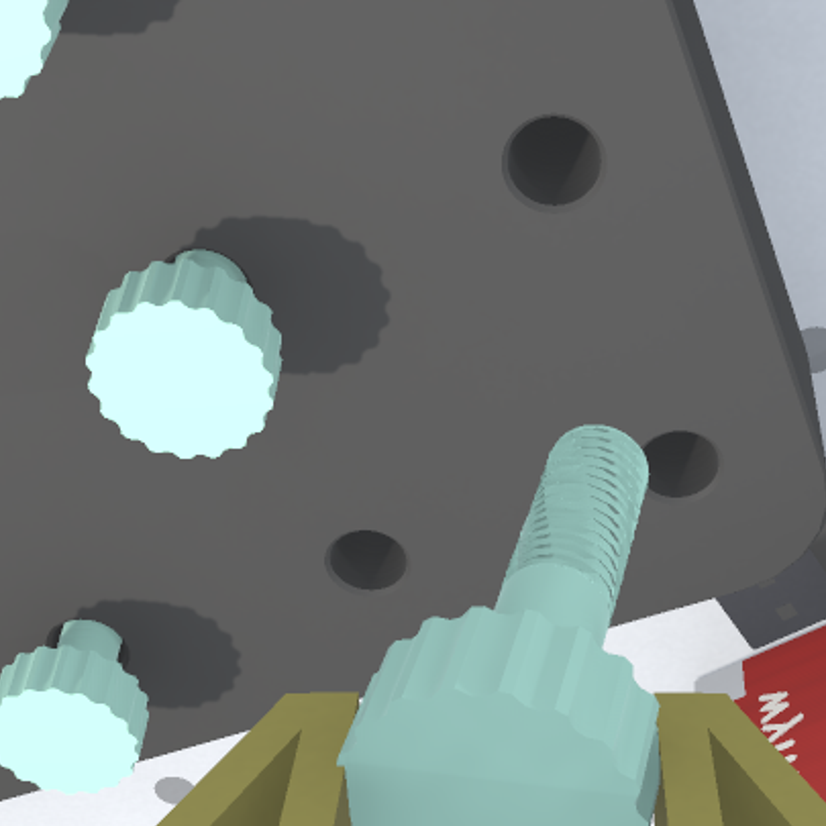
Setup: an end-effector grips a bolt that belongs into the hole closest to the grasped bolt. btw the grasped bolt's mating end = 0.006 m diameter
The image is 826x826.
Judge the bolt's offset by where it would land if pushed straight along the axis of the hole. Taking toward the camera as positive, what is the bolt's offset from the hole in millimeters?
5 mm
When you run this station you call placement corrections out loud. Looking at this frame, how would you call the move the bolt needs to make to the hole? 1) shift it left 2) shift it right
1
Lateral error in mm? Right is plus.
3 mm
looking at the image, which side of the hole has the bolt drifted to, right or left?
right
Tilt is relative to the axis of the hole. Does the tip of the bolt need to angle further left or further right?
Further left
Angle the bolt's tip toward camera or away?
toward
